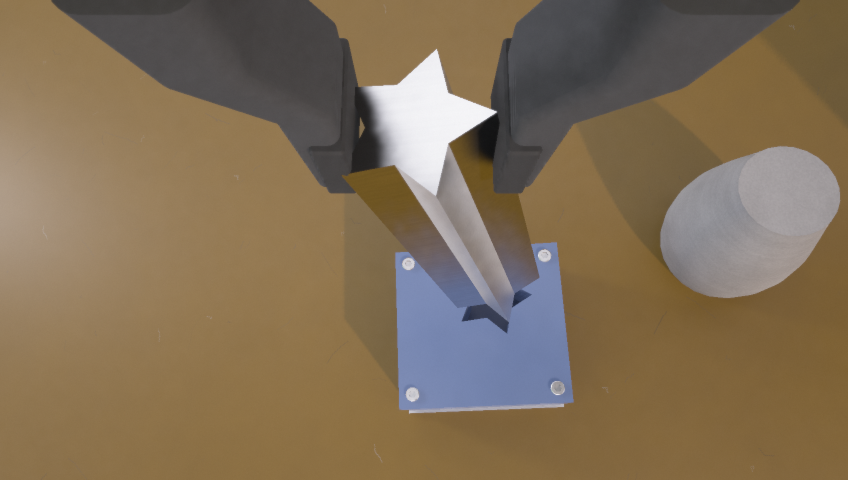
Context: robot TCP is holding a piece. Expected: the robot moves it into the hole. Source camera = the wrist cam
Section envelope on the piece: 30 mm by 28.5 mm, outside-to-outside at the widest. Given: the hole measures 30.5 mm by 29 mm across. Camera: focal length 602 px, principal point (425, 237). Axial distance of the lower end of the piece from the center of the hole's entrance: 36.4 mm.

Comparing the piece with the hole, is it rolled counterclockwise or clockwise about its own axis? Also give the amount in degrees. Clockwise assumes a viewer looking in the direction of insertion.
clockwise, 2 degrees

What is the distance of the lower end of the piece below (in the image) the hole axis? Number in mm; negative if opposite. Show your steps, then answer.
Tip at (493, 280), hole at (492, 296)
Gap along the axis ≈ 36.4 mm
Pushed straight in, it lands at (492, 299)
Its miss has a component of 2.7 px down in the image
Scale that way ≈ 2.45 px/mm
Offset = 2.7 / 2.45 = 1.1 mm
So: 1.1

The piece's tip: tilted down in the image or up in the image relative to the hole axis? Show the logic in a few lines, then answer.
Tip at (493, 280)
50 mm back along its center line: (467, 231)
If it were straight, that would be at (495, 239)
The difference has a component of 10.0 px up in the image
At about 3.58 px/mm, that's 10.0 / 3.58 = 2.8 mm
Its top leans asin(2.8 / 50) = 3° that way, so its tip points down in the image
So: down

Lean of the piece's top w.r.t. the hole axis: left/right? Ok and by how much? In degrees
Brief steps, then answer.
Tip at (493, 280)
50 mm back along its center line: (467, 231)
If it were straight, that would be at (495, 239)
The difference has a component of 27.6 px left
At about 3.75 px/mm, that's 27.6 / 3.75 = 7.4 mm
Its top leans asin(7.4 / 50) = 9° that way, so its tip points right
So: left, 9 degrees

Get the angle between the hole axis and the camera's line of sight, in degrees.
11 degrees

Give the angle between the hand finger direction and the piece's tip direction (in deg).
15 degrees

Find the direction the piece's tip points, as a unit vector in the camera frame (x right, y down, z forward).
[0.24, 0.33, 0.91]
